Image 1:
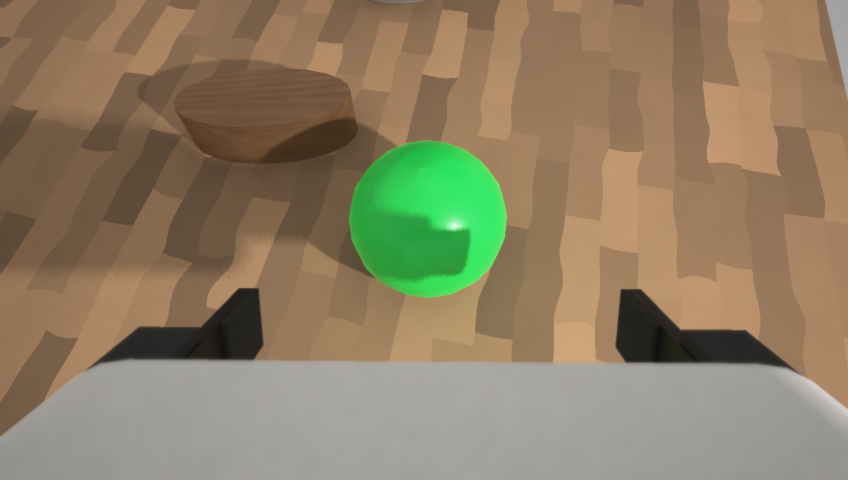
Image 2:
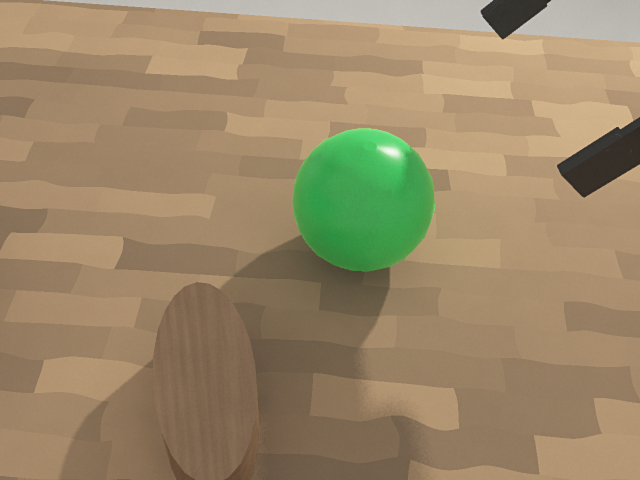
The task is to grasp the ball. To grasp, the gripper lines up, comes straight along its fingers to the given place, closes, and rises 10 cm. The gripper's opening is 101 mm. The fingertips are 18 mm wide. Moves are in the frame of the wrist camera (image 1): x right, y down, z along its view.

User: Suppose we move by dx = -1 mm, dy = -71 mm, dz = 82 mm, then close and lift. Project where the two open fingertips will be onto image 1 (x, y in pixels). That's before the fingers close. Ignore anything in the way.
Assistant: [314, 126] and [550, 125]

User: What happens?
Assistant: It slips out as the fingers close.
